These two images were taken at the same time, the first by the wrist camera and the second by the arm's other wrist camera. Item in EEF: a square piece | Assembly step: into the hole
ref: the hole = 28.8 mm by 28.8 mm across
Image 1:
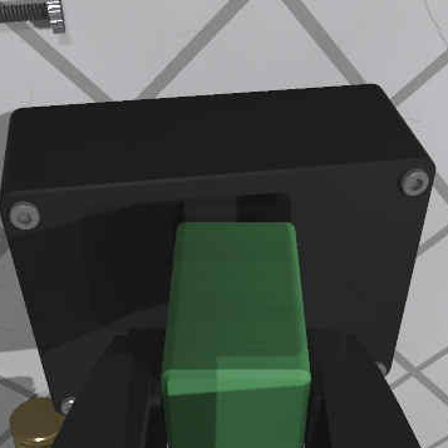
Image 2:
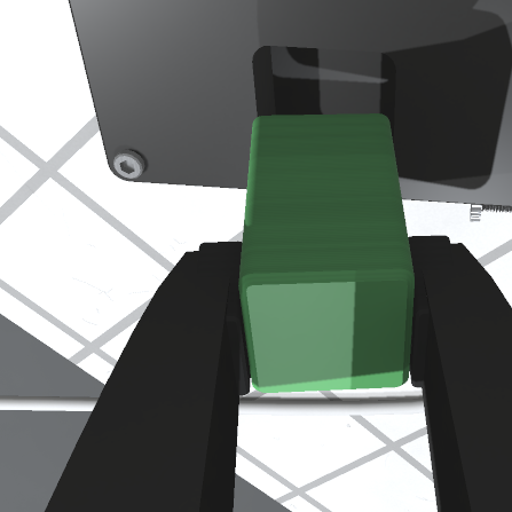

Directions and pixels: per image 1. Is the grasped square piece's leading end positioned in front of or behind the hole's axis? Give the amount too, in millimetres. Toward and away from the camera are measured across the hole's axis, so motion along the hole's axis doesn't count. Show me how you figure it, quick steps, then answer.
Image 1: tip at [235, 267], hole at [232, 247]
Image 2: tip at [323, 170], hole at [325, 115]
Let g be the gap along the axis, d the offset away from image 1's camera, and s the offset to the right in image 1
s ≈ -0.4 mm
In image 1 it looks 4.6 mm out along the axis: 0.6 g + 0.8 d = 4.6
In image 2 it looks 10.2 mm out along the axis: 0.49 g - 0.77 d + 0.41 s = 10.2
Solving: g = 13.9 mm, d = -4.6 mm
Answer: in front, 4.6 mm
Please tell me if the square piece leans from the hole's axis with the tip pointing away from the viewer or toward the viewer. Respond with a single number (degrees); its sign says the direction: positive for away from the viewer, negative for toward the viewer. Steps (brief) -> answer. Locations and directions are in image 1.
Tip at [235, 267]
30 mm back along its center line: [235, 357]
If it were straight, that would be at [259, 358]
The difference has a component of 5.1 px toward the viewer
At about 3.51 px/mm, that's 5.1 / 3.51 = 1.5 mm
Its tail end leans asin(1.5 / 30) = 3° that way, so its tip points away from the viewer
Answer: 3
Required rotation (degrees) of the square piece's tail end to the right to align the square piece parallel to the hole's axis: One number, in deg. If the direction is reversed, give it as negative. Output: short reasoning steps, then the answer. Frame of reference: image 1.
Tip at [235, 267]
30 mm back along its center line: [235, 357]
If it were straight, that would be at [259, 358]
The difference has a component of 22.8 px to the left
At about 5.01 px/mm, that's 22.8 / 5.01 = 4.6 mm
Its tail end leans asin(4.6 / 30) = 9° that way, so its tip points to the right
Answer: 9
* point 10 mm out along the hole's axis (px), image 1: [239, 272]
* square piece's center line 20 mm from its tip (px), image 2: [325, 231]
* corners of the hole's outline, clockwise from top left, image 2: [250, 44], [396, 53], [392, 179], [262, 170]
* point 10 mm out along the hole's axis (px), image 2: [318, 139]
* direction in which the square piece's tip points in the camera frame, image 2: [-0.08, -0.68, 0.73]
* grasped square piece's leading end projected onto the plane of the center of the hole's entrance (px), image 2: [332, 134]
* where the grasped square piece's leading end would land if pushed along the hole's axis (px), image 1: [226, 233]
